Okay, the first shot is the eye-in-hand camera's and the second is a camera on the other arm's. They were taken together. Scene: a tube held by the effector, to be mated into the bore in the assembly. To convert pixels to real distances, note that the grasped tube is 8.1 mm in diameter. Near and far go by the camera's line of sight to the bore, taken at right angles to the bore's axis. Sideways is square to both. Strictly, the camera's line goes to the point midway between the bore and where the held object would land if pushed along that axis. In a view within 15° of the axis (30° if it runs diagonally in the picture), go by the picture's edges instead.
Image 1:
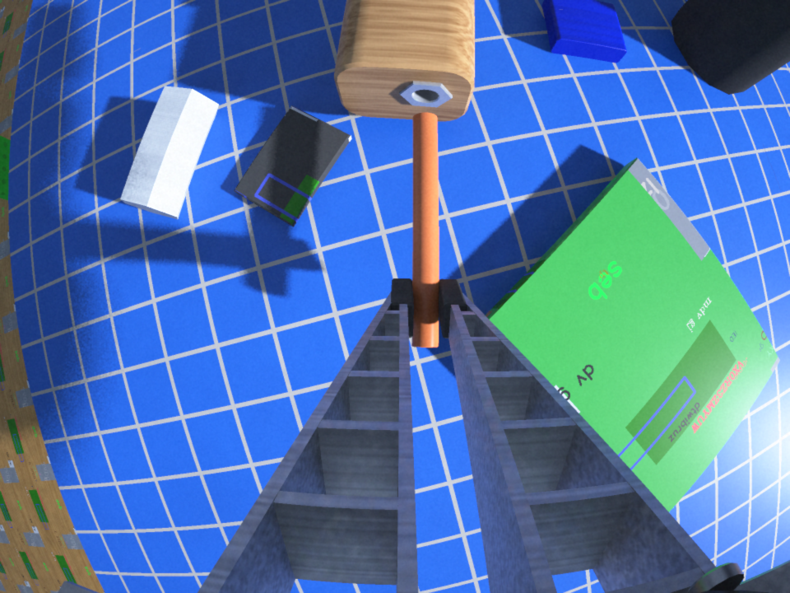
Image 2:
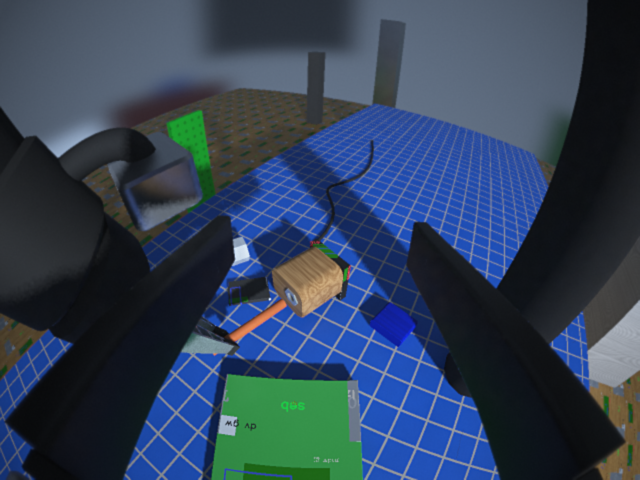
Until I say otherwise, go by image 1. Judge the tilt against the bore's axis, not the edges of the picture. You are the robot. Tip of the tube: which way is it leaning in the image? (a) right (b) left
b

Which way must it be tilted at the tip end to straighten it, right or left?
right

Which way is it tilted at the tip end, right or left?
left
